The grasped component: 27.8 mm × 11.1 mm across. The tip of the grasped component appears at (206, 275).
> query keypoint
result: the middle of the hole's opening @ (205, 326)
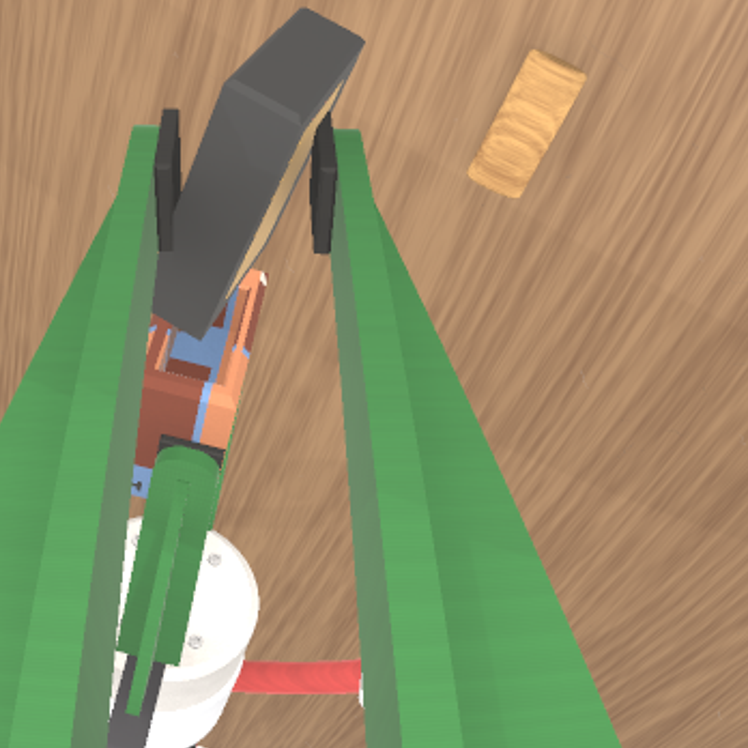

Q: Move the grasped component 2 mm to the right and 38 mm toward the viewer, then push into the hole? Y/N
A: No. That move goes the wrong way. Tilt the grasped component's rear end 9° to the left, pivoting on its tip. Twist it 14° anticlockwise, as seen from its rear end. Shift the grasped component 2 mm to the right and 38 mm away from the viewer. Then guide it straight in.

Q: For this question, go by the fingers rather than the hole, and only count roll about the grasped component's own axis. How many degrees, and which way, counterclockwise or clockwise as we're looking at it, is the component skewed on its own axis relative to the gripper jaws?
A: 24 degrees clockwise

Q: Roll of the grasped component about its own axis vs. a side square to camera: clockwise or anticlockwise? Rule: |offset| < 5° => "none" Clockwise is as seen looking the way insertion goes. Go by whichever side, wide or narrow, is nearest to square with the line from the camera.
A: Clockwise
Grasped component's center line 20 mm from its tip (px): (244, 189)
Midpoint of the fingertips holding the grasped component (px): (246, 151)
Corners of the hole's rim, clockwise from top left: (189, 273), (248, 288), (223, 383), (158, 367)
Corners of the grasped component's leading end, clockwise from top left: (214, 219), (260, 246), (196, 338), (145, 308)
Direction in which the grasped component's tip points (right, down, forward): [-0.32, 0.71, 0.62]
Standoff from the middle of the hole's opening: 53 mm
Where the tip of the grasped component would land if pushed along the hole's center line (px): (172, 456)
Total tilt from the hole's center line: 9°
